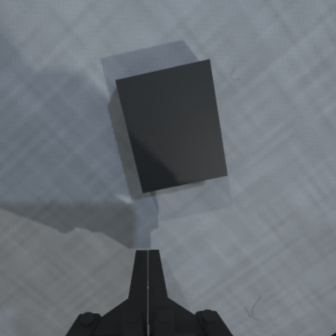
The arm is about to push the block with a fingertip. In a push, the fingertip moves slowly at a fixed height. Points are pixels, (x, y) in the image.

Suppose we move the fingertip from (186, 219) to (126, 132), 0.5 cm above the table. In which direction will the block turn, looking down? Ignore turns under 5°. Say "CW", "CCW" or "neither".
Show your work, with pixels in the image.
In the image, it goes mostly up.
The center of mass is at (171, 125).
The push's line passes left of the center of mass.
Pushing up, left of the center of mass, turns it clockwise.
Answer: CW
